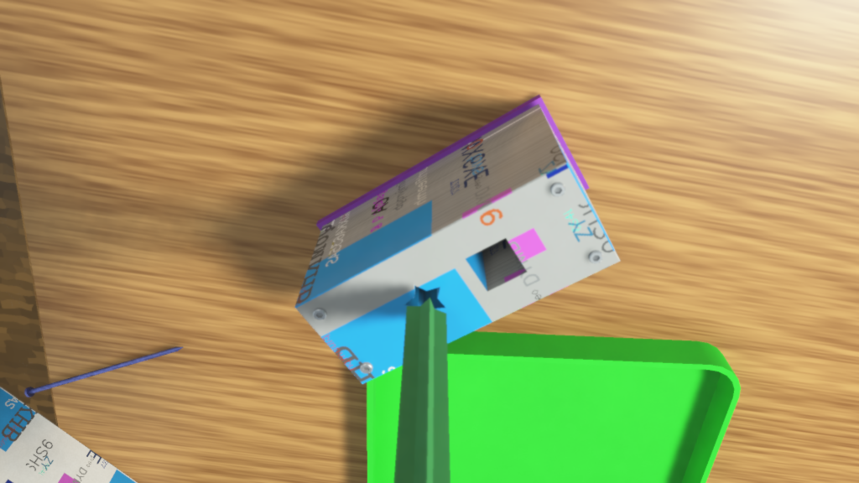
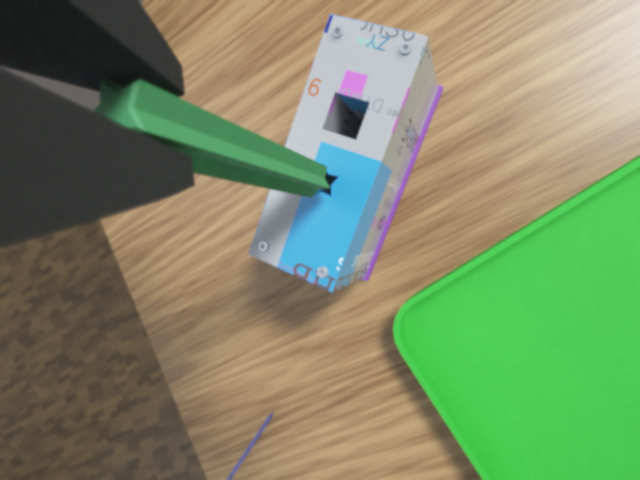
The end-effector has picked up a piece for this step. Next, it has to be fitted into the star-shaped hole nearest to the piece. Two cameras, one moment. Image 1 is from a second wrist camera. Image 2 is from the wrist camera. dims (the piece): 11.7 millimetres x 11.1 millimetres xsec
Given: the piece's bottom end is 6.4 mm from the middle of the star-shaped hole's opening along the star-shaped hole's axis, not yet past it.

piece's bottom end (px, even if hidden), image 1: (425, 313)
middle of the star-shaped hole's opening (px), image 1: (425, 300)
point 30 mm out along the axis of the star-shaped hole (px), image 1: (423, 368)
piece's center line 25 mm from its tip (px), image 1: (423, 372)
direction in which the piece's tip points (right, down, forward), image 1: [0.00, -0.49, 0.87]
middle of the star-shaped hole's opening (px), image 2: (321, 182)
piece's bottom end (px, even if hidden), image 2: (315, 180)
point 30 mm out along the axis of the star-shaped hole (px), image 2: (286, 170)
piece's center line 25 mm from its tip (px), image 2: (284, 169)
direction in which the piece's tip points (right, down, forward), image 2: [0.33, -0.02, 0.94]
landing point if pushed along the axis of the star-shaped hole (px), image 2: (321, 182)
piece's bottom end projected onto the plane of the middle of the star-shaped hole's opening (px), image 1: (425, 300)
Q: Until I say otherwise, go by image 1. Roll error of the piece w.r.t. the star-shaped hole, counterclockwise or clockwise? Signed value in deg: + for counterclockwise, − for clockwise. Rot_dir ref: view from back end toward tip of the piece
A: 28
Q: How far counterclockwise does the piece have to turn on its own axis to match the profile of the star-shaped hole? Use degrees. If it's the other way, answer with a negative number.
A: -28
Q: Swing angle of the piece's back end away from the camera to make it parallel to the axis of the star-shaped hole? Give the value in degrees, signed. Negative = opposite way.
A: 0
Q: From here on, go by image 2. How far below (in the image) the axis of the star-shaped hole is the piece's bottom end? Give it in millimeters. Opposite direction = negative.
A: 0
